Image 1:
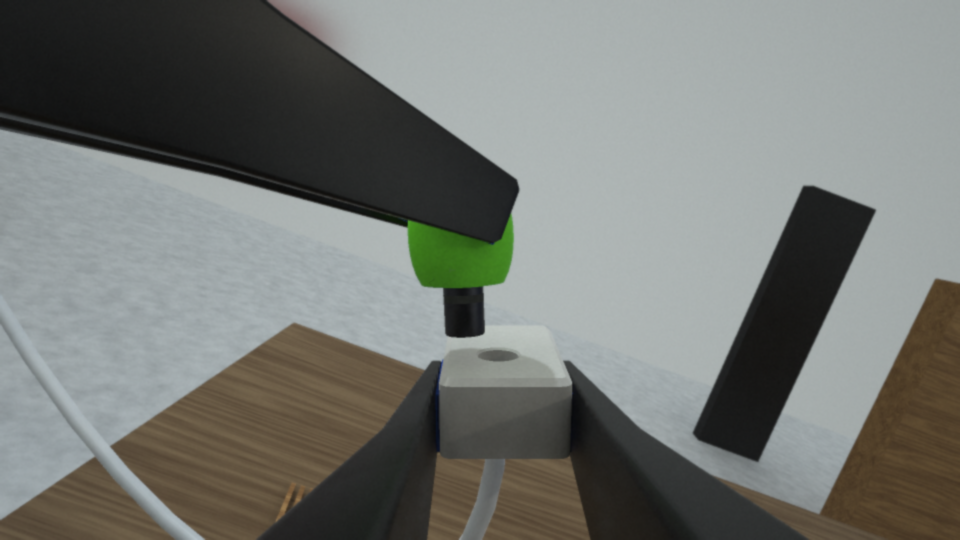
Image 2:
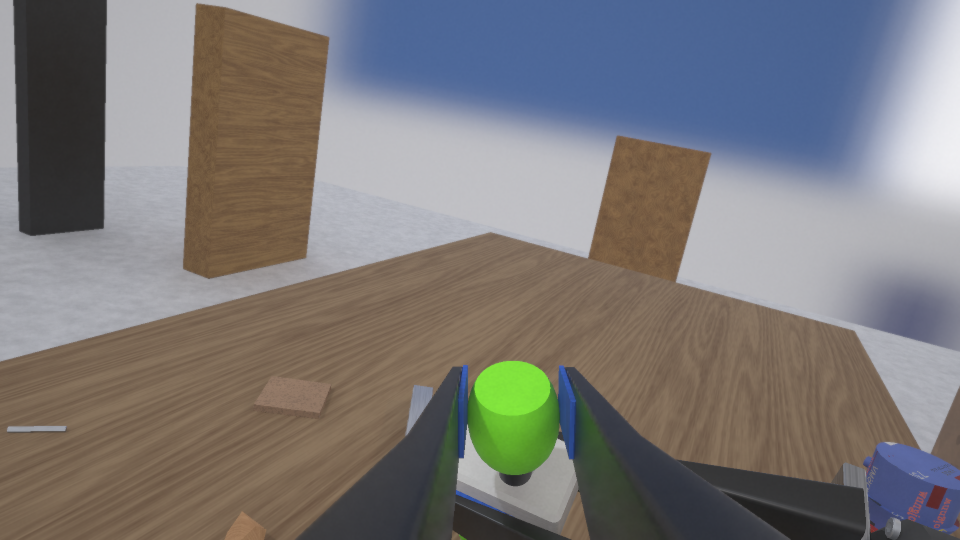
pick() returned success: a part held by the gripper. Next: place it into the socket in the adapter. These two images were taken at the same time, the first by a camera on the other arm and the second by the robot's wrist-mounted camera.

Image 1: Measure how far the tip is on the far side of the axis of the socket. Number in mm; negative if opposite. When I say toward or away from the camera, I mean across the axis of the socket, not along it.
-1.5

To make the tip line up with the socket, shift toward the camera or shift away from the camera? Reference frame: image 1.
away

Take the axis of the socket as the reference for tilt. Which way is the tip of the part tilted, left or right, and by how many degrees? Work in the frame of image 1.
Right, 2 degrees

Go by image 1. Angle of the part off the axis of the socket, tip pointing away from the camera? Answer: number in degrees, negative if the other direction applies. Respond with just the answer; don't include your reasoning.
-6

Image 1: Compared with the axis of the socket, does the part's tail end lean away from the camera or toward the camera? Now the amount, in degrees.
away, 6°
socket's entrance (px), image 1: (498, 354)
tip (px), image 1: (465, 334)
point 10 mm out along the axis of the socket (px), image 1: (498, 308)
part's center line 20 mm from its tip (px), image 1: (461, 239)
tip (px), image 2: (515, 472)
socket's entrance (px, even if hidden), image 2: (518, 462)
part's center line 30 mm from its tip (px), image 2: (512, 389)
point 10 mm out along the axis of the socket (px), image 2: (522, 438)
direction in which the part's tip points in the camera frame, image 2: [0.06, 0.83, 0.56]
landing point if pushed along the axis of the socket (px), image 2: (513, 484)
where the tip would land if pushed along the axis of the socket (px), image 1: (465, 356)

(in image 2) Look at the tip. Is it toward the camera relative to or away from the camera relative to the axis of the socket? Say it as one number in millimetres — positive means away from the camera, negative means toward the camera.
-7.1
